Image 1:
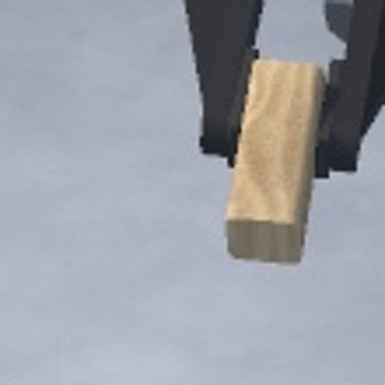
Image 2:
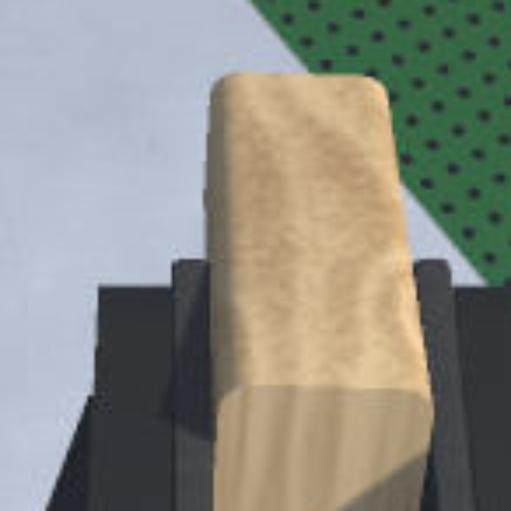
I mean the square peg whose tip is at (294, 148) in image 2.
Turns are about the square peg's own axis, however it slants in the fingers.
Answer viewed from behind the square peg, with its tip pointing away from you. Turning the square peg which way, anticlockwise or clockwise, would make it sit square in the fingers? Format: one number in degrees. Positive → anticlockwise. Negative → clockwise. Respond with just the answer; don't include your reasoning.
+2.3
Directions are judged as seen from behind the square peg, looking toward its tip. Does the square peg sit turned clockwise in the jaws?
yes
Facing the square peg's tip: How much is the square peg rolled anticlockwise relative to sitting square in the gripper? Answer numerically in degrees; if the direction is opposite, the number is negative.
+2.3
